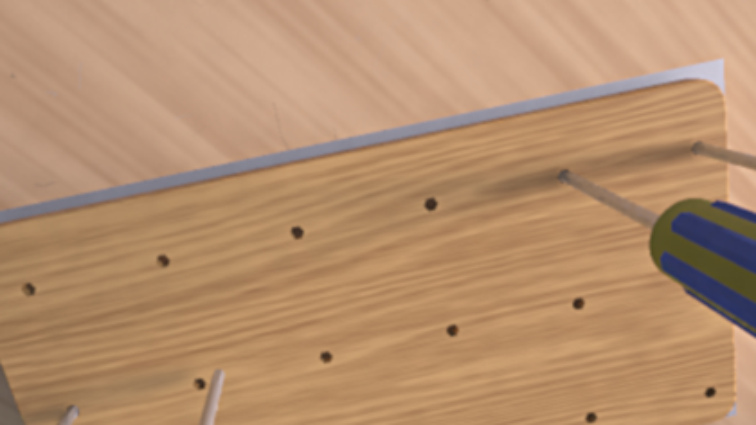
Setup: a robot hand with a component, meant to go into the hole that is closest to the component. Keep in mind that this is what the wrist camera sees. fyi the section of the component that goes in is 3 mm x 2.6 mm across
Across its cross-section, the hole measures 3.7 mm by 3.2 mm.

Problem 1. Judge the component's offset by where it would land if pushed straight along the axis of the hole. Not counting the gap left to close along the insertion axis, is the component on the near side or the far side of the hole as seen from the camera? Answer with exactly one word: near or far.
near
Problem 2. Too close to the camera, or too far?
Too close.
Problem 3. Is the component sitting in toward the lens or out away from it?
in
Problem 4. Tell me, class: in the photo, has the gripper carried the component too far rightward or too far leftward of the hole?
It has carried it too far rightward.
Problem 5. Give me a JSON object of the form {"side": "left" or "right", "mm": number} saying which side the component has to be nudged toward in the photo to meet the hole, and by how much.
{"side": "left", "mm": 4.1}
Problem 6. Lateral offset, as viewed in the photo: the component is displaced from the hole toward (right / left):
Right
